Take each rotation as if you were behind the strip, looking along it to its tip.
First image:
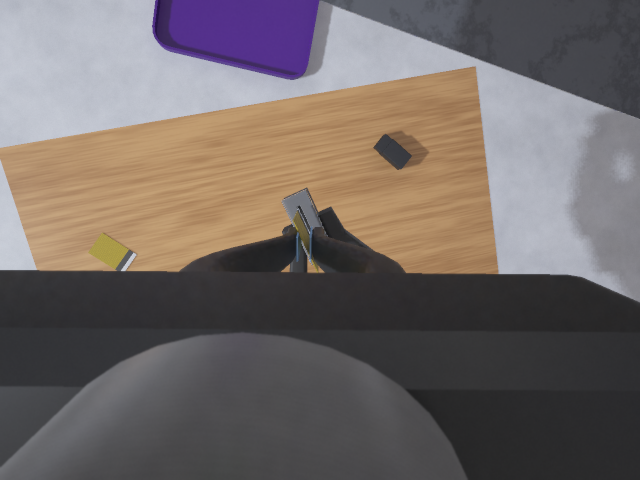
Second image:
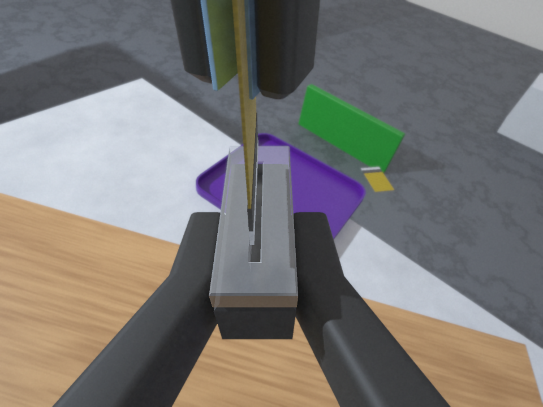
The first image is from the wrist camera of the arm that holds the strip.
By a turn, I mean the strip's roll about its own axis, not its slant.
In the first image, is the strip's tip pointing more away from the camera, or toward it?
away
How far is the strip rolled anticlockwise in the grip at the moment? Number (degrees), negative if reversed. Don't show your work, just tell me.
25
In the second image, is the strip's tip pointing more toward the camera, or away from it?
away
